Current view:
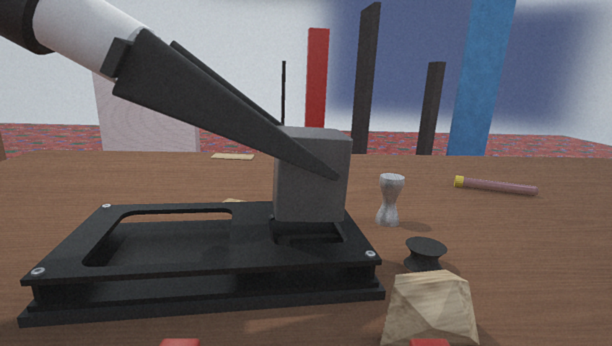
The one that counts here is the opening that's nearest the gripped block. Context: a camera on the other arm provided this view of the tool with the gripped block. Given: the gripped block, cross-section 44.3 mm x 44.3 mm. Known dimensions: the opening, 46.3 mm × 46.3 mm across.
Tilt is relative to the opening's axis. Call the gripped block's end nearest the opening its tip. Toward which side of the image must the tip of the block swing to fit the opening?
Right
